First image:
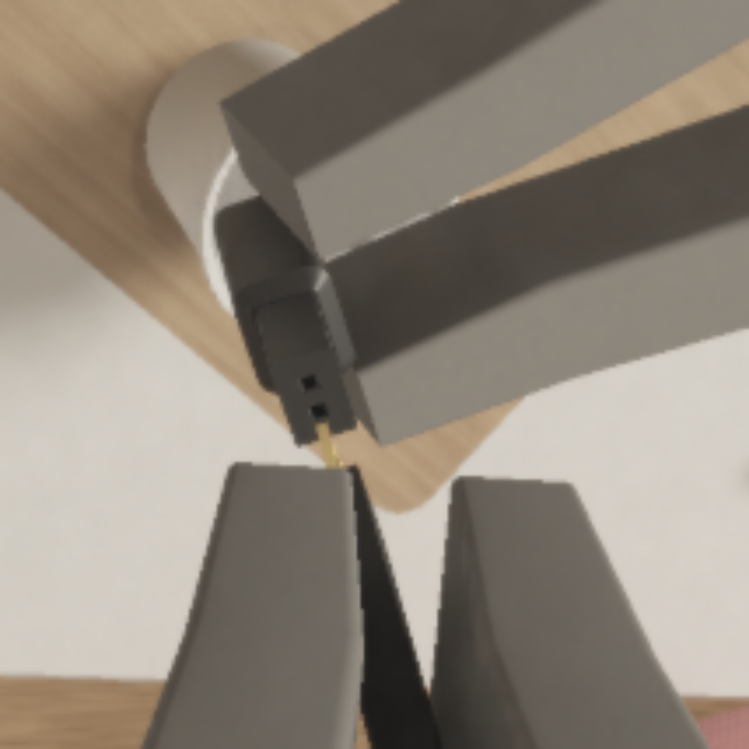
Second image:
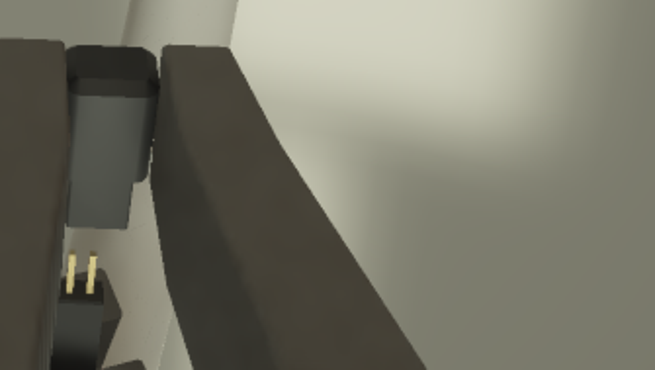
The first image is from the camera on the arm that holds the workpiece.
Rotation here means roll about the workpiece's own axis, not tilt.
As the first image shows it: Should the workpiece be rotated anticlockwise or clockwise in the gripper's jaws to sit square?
Clockwise
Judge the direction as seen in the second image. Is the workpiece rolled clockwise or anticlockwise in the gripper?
Clockwise
